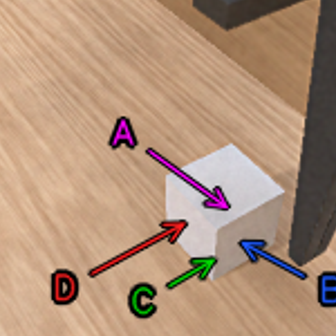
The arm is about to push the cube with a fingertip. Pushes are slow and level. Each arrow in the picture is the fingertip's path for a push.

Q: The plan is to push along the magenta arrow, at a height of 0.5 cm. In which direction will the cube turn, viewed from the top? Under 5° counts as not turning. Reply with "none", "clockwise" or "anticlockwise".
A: clockwise
